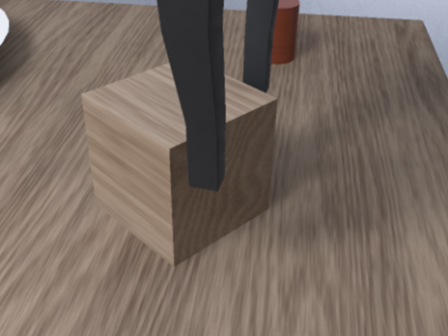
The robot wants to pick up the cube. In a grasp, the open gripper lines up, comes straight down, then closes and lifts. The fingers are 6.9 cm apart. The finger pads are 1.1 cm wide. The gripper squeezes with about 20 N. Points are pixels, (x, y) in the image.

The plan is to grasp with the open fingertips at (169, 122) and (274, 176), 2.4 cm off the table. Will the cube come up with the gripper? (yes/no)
yes
